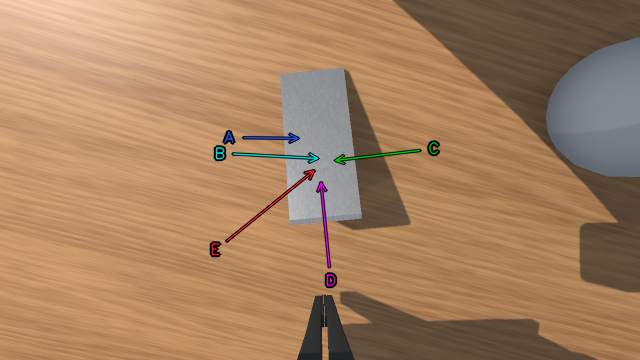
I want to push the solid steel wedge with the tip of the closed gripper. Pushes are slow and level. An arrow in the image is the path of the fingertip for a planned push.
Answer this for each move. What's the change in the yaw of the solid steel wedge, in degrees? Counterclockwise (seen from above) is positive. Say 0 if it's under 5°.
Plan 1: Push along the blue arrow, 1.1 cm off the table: -12
